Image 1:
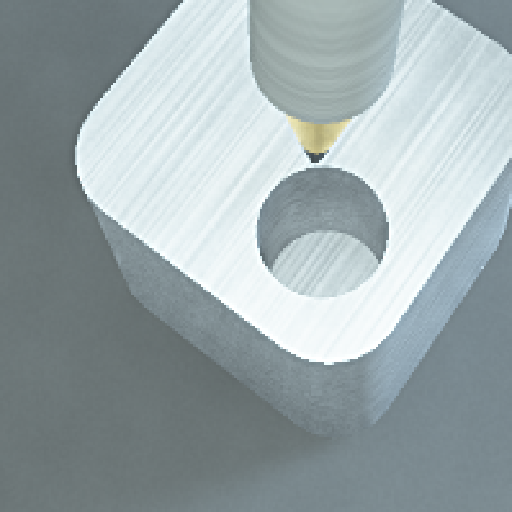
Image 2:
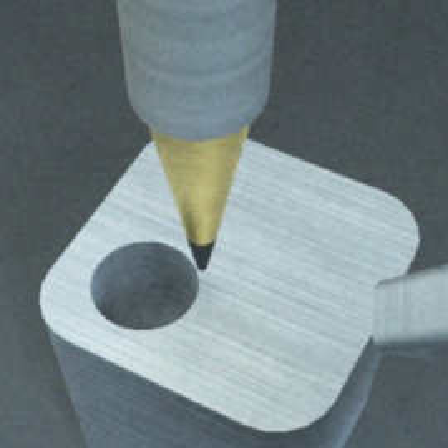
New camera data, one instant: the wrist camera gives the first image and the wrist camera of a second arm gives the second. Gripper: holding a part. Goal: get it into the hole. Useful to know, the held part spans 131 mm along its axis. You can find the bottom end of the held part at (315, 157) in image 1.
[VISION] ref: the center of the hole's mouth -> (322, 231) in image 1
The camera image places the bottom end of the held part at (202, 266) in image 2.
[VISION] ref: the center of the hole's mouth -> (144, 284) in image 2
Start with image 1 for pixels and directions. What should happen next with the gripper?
Tilt the part's back end 3° left, pivoting on its bottom. Shift the part 10.1 mm towards the camera. Then guide it straight in.
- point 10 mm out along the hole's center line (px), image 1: (320, 209)
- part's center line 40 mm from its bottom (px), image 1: (322, 48)
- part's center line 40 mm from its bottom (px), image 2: (198, 75)
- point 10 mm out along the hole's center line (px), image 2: (139, 246)
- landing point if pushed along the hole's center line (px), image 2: (202, 273)
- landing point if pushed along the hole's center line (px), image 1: (315, 161)
